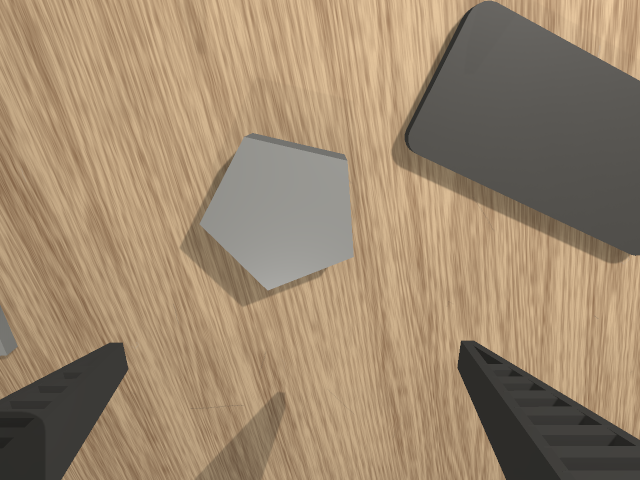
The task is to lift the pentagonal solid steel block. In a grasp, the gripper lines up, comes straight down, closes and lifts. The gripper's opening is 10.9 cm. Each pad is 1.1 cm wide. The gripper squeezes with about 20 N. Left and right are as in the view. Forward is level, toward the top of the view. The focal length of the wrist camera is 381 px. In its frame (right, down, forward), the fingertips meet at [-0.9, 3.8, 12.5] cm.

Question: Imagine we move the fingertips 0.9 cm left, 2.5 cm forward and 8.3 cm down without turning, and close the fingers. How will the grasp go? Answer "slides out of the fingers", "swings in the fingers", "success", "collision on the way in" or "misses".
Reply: success
